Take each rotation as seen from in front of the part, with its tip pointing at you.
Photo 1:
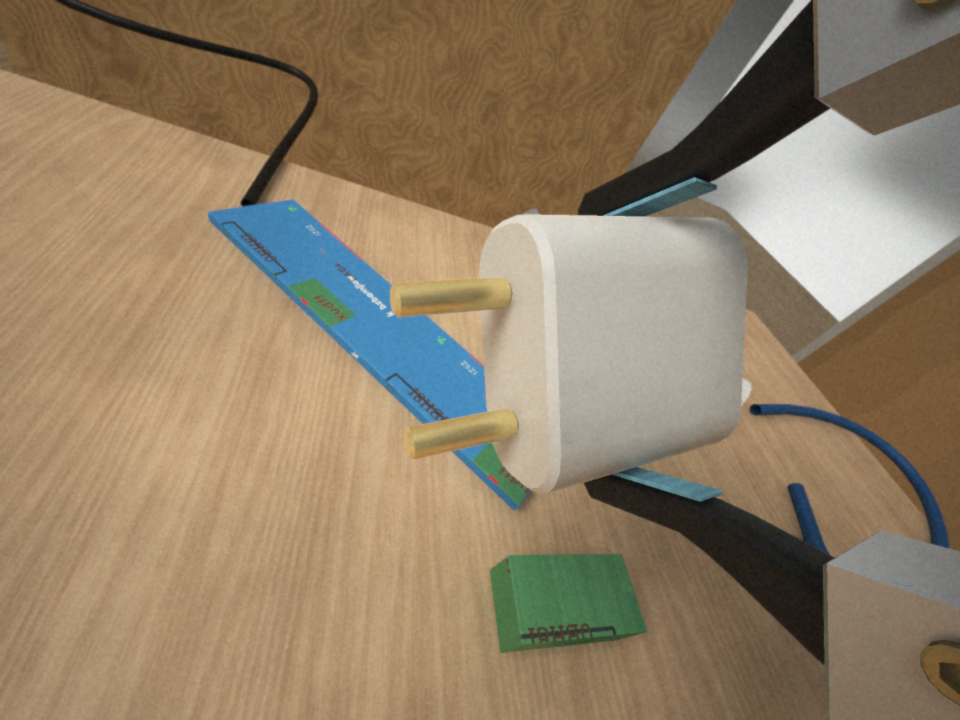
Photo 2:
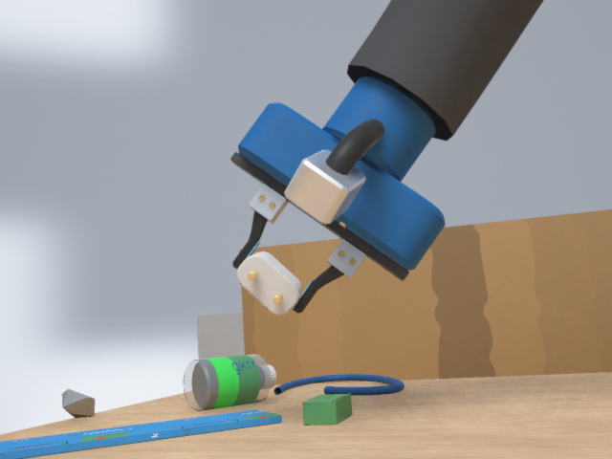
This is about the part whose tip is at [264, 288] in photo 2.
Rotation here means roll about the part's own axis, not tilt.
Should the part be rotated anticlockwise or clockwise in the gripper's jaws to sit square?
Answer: Anticlockwise
